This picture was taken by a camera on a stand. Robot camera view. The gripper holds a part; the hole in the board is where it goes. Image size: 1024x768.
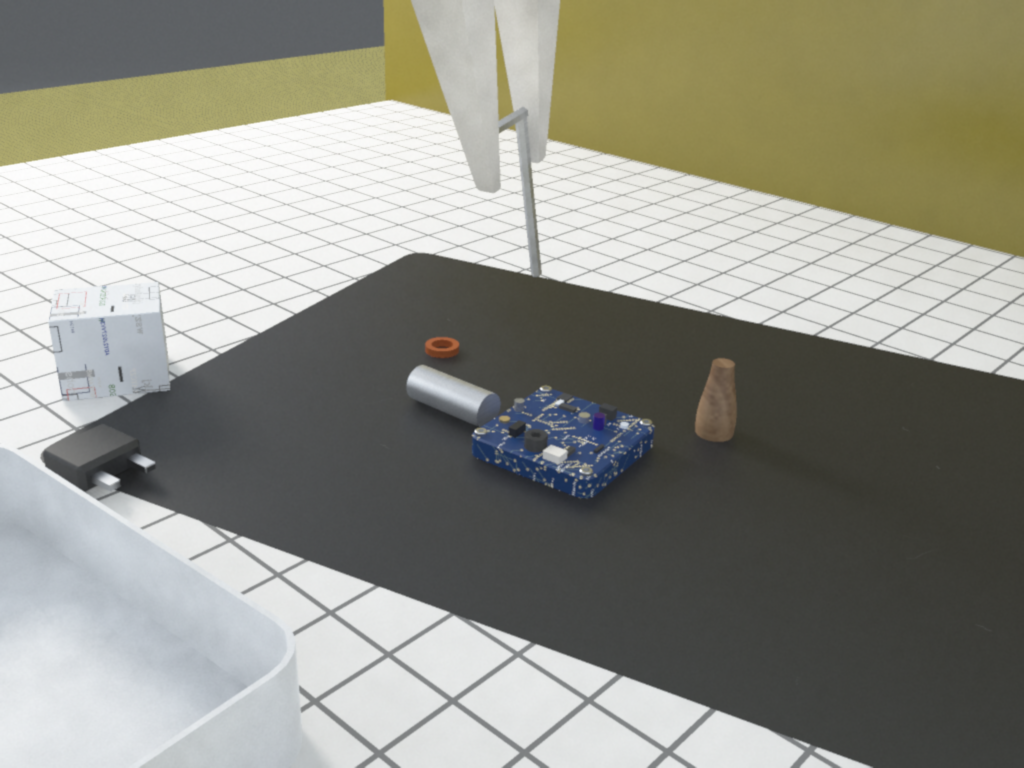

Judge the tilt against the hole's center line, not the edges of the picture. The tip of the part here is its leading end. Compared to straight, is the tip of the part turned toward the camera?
No
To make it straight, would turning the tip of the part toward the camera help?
Yes
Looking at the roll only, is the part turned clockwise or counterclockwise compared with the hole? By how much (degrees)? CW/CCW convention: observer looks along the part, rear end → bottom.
Unclear from this view: somewhere between 13 degrees clockwise and 30 degrees counterclockwise. A closer look or another angle would help.
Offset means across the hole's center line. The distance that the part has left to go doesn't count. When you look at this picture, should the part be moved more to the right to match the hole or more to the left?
right
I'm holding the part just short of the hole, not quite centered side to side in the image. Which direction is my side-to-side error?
Leftward.
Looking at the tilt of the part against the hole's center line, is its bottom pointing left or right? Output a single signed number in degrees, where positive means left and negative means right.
-8
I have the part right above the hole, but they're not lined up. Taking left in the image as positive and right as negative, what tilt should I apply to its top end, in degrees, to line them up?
-8°
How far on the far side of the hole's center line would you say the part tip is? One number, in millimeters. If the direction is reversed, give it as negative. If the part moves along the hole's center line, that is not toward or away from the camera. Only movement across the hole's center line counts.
5.7
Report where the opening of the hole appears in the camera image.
(536, 434)
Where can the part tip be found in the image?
(536, 274)
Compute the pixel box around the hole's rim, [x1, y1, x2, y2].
[531, 431, 541, 436]
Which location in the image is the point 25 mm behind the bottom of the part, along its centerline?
(532, 230)
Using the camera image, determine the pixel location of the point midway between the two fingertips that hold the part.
(512, 175)
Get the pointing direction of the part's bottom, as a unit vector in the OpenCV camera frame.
[0.10, 0.83, 0.55]
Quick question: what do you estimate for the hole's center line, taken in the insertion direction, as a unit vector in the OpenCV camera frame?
[-0.03, 0.89, 0.45]
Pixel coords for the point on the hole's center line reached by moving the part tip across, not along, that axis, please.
(544, 279)
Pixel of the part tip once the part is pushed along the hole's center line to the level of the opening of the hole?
(529, 428)
